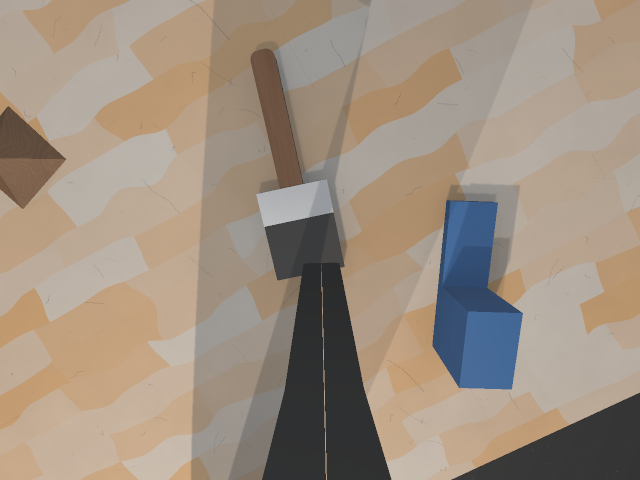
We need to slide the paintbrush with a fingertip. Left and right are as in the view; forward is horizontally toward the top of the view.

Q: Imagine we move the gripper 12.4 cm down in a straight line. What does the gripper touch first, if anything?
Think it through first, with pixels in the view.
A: Path of the gripper's tip: [321, 270] to [320, 220]
Height above the table: 18.1 cm to 5.6 cm
Nothing is in the way.
Answer: Nothing
